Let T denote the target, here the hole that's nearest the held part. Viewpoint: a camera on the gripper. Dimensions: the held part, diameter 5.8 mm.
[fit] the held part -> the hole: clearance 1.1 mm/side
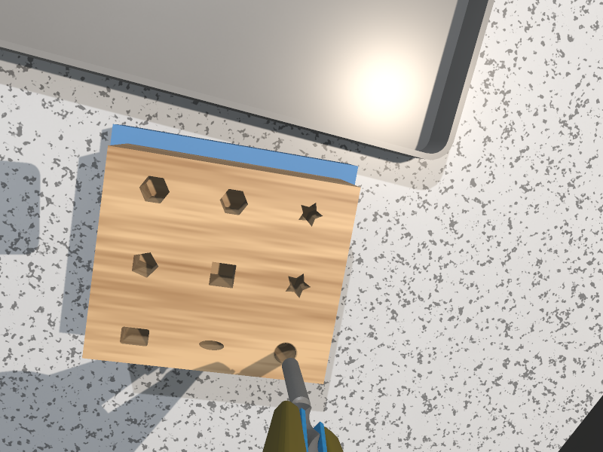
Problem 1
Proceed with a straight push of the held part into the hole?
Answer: Yes. It's lined up and straight, so push it straight in.
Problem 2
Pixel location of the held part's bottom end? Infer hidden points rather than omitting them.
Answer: (290, 365)
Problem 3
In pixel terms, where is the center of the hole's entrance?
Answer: (285, 353)
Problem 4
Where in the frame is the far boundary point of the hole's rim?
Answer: (287, 363)
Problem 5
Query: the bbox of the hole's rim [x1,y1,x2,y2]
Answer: [274, 343, 296, 364]
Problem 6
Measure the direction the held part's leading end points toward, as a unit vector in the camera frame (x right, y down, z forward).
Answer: [-0.13, -0.17, 0.98]
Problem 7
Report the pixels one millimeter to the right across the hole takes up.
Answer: 2.8
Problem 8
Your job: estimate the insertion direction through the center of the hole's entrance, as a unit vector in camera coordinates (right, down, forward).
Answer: [-0.13, -0.17, 0.98]
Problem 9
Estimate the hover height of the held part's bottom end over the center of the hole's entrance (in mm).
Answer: 10 mm
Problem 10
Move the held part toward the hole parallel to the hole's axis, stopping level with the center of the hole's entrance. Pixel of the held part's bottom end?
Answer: (287, 353)
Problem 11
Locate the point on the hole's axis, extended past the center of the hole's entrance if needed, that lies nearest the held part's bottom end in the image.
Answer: (288, 365)
